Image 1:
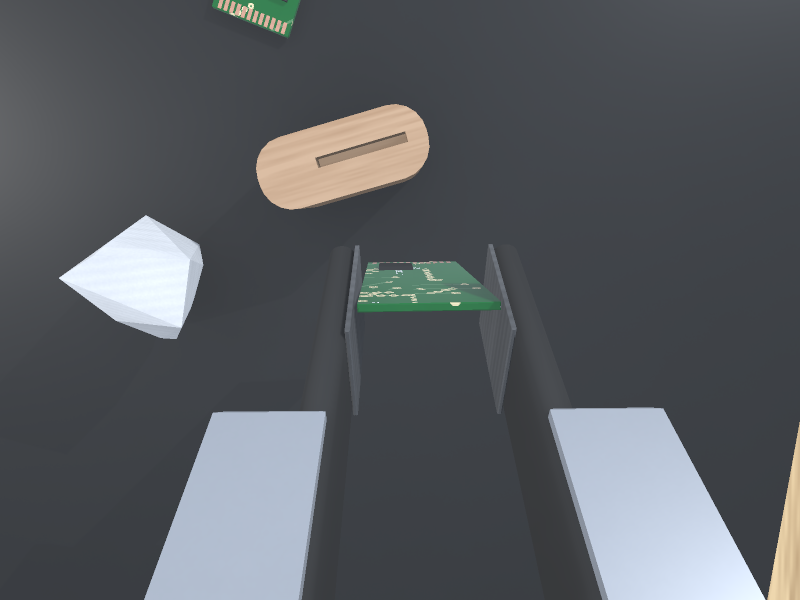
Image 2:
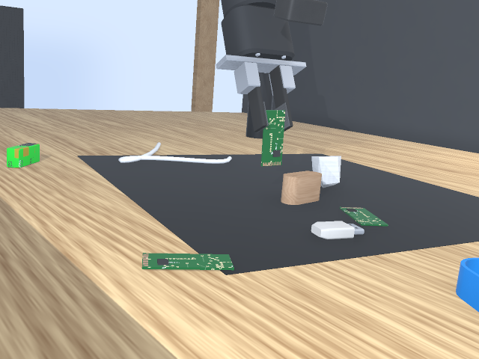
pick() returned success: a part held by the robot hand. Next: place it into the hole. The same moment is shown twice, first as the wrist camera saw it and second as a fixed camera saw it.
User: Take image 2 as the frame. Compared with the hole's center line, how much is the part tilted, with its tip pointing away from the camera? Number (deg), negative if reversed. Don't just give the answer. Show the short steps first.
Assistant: If it were straight, the part would be seen about 80° from end-on
It's seen about 79° from end-on
Its rear end leans 80 - 79 = 1° nearer to the camera, so its tip points further from the camera
So: 1

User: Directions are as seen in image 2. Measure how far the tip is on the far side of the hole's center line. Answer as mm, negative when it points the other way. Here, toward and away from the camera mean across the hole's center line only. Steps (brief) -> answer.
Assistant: Tip at (271, 165), hole at (299, 174)
Gap along the axis ≈ 3.7 mm
Pushed straight in, it lands at (271, 168)
Its miss has a component of 3.1 px further from the camera
Scale that way ≈ 0.16 px/mm
Offset = 3.1 / 0.16 = 19.4 mm
So: 19.4

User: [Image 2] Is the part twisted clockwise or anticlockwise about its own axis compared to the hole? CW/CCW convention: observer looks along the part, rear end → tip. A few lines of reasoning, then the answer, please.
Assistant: Across its tip, its midline runs from (261, 166) to (281, 165)
Matched to the hole, that would run from (263, 166) to (279, 164)
So it's rolled about 15° clockwise
So: Clockwise

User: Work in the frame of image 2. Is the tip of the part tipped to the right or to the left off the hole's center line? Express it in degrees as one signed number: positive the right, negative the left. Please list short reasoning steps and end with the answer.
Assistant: Tip at (271, 165)
50 mm back along its center line: (274, 120)
If it were straight, that would be at (275, 120)
The difference has a component of 1.1 px to the left
At about 0.92 px/mm, that's 1.1 / 0.92 = 1.2 mm
Its rear end leans asin(1.2 / 50) = 1° that way, so its tip points to the right
So: 1
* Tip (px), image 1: (411, 264)
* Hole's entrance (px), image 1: (361, 149)
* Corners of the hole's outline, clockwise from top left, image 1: (315, 157), (405, 131), (408, 141), (318, 168)
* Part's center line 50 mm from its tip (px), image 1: (424, 295)
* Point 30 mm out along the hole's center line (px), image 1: (351, 137)
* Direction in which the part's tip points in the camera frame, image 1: [-0.03, -0.20, 0.98]
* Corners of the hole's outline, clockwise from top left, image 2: (290, 175), (306, 173), (309, 173), (292, 176)
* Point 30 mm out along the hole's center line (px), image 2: (302, 147)
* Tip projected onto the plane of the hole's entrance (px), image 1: (411, 263)

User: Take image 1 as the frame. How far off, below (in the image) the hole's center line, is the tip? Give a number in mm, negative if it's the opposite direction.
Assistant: 33.8

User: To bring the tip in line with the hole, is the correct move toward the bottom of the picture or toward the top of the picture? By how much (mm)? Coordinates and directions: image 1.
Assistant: Up, 33.8 mm
